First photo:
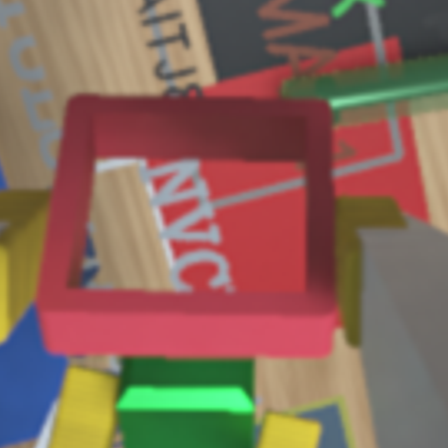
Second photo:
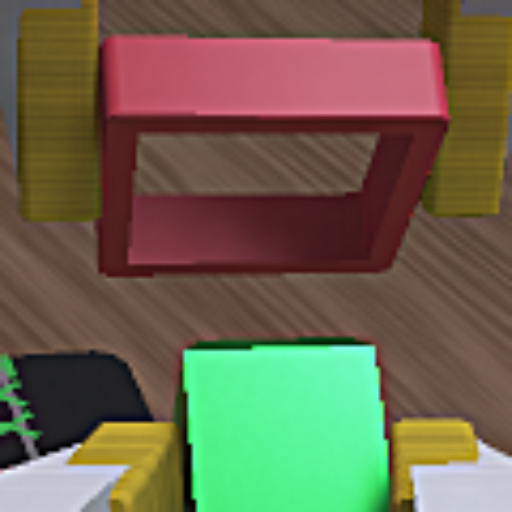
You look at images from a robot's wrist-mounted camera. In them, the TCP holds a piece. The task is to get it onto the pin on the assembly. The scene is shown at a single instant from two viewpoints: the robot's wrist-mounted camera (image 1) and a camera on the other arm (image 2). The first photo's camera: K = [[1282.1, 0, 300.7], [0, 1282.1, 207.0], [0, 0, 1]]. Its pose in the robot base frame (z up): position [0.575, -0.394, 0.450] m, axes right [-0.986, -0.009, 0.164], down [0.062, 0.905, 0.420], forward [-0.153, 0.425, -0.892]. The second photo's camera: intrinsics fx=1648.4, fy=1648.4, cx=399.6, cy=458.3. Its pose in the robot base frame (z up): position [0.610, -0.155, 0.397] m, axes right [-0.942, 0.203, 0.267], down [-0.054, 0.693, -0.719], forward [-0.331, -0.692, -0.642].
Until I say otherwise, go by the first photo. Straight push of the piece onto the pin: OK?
Yes. It's lined up and straight, so push it straight on.
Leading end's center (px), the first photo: (195, 242)
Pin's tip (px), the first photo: (188, 343)
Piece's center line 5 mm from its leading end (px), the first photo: (194, 220)
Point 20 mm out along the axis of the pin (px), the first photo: (182, 264)
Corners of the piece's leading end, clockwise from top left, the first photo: (74, 139), (328, 144), (333, 359), (42, 355)
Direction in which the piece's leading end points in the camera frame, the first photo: [-0.03, 0.63, 0.77]
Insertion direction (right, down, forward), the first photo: [-0.03, 0.63, 0.77]
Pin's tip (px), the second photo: (267, 368)
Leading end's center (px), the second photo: (263, 203)
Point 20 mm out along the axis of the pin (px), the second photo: (251, 210)
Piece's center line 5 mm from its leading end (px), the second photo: (259, 166)
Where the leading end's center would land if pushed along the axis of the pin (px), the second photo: (280, 376)
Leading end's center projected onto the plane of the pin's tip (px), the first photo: (200, 331)
